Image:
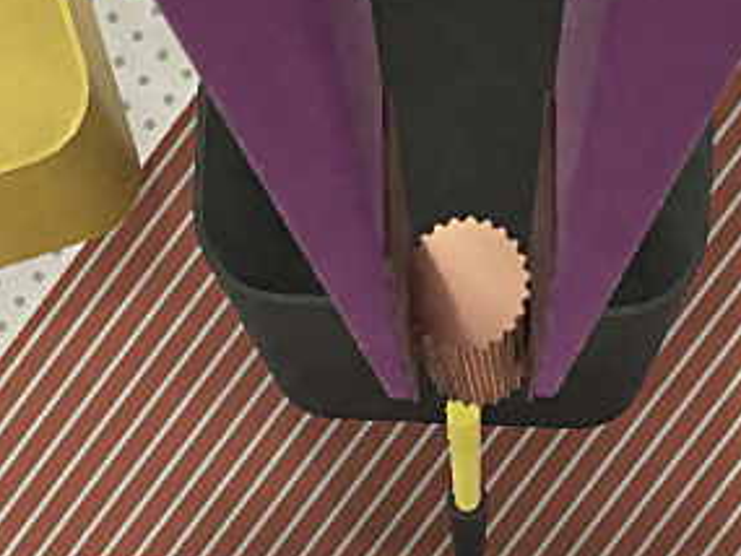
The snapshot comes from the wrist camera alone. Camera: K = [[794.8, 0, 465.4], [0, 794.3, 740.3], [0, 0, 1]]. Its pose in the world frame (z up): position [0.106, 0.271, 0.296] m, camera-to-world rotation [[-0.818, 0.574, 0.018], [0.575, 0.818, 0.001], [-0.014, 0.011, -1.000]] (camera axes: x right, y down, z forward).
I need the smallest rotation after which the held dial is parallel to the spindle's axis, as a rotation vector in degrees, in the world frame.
[1, -6, 0]
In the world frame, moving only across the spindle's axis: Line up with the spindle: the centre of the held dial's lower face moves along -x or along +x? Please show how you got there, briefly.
Move right ≈ -2.6 mm, along [-0.83, 0.56, 0.00]
Move to the far side ≈ -1.2 mm, along [-0.56, -0.83, 0.00]
x: -2.6 × -0.83 + -1.2 × -0.56 = 2.8 mm
Answer: +x
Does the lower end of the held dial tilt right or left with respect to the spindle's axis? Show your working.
Lower end at (478, 352)
20 mm back along its center line: (465, 289)
If it were straight, that would be at (478, 277)
The difference has a component of 13.3 px left
At about 7.88 px/mm, that's 13.3 / 7.88 = 1.7 mm
Its top leans asin(1.7 / 20) = 5° that way, so its lower end points right
Answer: right
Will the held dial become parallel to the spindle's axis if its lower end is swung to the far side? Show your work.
Lower end at (478, 352)
20 mm back along its center line: (465, 289)
If it were straight, that would be at (478, 277)
The difference has a component of 11.2 px to the near side
At about 7.92 px/mm, that's 11.2 / 7.92 = 1.4 mm
Its top leans asin(1.4 / 20) = 4° that way, so its lower end points to the far side
Answer: no
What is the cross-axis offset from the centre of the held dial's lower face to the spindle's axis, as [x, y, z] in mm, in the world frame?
[2.8, -0.5, 0.0]
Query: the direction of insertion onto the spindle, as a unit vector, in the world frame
[0.00, 0.00, -1.00]
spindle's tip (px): (463, 409)
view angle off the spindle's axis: 22°
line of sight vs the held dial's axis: 22°
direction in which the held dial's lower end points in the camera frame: [0.10, -0.08, 0.99]
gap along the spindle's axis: 17.9 mm
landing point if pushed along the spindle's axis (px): (478, 401)
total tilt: 6°
